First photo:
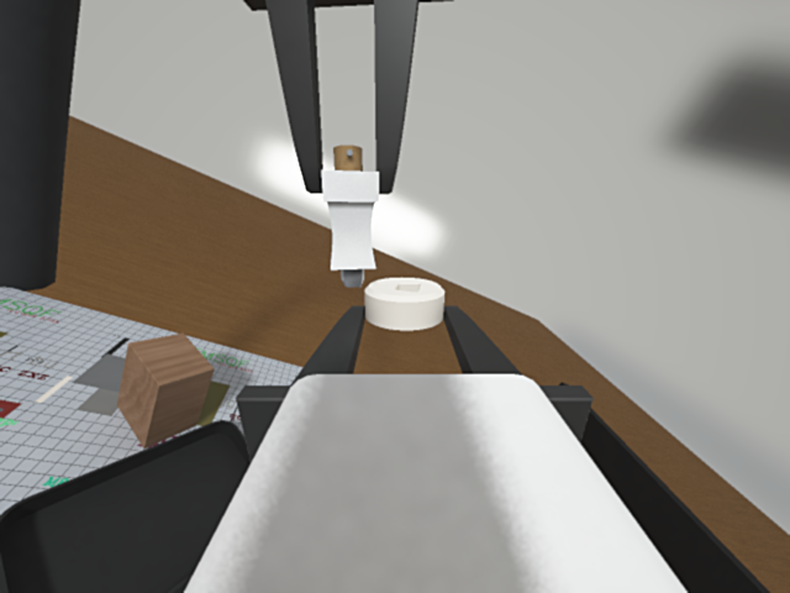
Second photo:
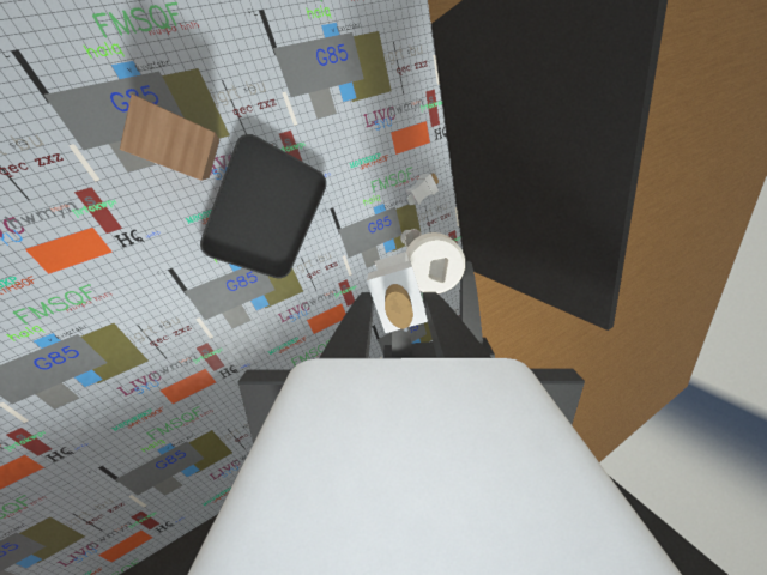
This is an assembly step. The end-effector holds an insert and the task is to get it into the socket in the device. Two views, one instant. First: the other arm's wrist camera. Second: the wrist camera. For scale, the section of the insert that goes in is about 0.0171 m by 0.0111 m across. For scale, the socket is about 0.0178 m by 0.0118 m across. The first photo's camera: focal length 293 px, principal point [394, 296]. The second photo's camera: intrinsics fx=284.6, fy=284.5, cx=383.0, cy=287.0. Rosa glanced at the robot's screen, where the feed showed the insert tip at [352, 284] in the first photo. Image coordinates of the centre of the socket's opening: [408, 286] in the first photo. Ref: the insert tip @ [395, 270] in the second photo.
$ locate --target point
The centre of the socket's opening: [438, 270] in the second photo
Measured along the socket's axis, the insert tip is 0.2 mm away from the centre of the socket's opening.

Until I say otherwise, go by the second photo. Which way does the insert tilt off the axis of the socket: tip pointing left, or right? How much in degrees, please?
0°

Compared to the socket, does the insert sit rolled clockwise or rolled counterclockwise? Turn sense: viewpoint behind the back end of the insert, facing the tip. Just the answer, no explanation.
counterclockwise
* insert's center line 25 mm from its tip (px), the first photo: [350, 235]
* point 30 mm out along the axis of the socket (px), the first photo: [409, 226]
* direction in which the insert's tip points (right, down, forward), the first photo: [-0.01, 0.96, 0.29]
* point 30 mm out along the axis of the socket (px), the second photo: [446, 285]
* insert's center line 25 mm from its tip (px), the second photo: [396, 282]
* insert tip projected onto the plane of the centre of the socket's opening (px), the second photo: [395, 270]
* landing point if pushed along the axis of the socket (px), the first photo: [352, 284]

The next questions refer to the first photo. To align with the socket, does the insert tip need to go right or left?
right

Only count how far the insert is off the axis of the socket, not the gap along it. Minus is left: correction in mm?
28.5 mm

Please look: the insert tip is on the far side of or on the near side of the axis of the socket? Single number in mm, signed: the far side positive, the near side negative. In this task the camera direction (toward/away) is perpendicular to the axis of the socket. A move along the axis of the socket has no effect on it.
4.4

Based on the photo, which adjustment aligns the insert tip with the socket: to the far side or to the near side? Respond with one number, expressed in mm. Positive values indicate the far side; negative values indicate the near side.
-4.4
